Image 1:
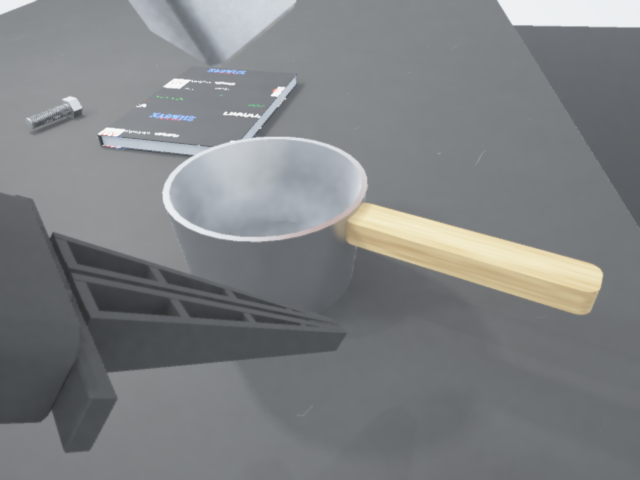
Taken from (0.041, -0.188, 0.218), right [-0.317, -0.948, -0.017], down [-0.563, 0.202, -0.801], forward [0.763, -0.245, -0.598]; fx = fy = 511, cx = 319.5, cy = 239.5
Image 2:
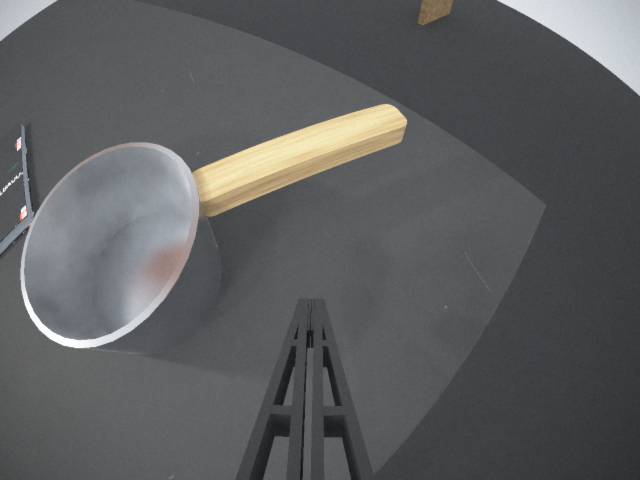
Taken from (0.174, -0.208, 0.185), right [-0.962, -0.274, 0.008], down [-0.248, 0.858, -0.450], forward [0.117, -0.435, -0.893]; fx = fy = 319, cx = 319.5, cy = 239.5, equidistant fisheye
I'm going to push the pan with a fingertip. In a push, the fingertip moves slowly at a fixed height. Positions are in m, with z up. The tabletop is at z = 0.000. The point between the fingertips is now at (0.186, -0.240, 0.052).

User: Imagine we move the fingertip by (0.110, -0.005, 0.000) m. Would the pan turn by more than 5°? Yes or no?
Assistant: No

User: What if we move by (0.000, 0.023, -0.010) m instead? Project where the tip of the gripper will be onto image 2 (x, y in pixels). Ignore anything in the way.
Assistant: (297, 361)

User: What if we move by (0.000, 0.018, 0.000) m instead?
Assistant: (299, 346)
